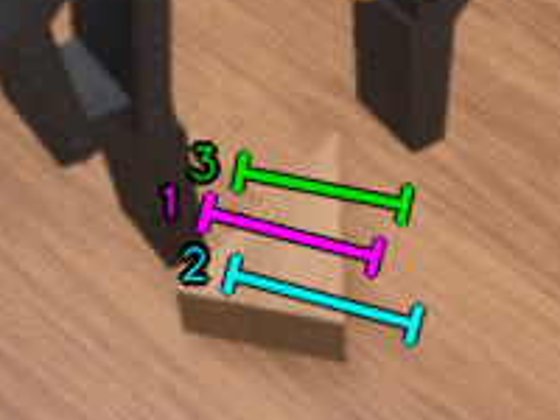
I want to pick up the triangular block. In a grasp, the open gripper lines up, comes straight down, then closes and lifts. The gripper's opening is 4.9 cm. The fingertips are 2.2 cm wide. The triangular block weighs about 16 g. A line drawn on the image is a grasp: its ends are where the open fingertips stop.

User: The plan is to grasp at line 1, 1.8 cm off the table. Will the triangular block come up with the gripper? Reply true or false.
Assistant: false
